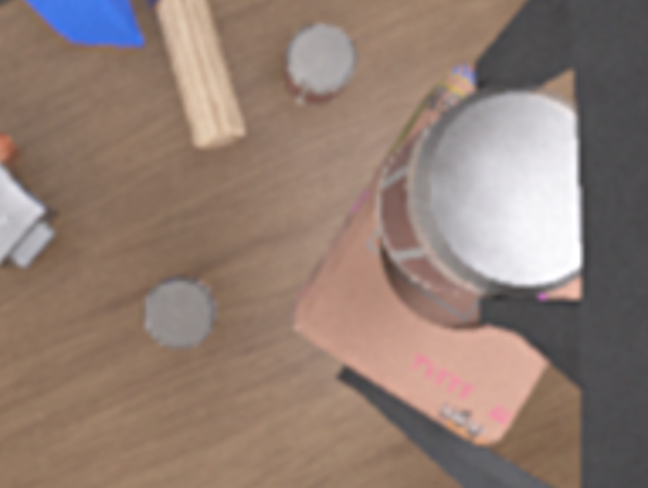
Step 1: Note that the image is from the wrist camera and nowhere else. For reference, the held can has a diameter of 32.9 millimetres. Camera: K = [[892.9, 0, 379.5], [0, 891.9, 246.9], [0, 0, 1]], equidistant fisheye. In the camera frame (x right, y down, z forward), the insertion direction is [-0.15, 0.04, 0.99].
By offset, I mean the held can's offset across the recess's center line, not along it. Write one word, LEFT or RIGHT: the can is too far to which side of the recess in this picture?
LEFT
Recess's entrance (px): [465, 243]
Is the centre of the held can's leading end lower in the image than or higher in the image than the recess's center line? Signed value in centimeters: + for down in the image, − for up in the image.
-0.7
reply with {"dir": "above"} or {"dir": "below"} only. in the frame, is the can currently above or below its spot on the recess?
{"dir": "above"}
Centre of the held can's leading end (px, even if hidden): [458, 209]
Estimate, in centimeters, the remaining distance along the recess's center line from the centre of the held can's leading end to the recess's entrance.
Unclear from nearly end-on: probably 0 to 1.7 cm. A look from the side would help.
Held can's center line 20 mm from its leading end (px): [486, 200]
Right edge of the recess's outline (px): [546, 244]
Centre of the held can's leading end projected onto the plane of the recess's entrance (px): [455, 210]
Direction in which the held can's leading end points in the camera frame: [-0.15, 0.04, 0.99]
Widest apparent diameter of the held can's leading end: 148 px
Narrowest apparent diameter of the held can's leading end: 142 px
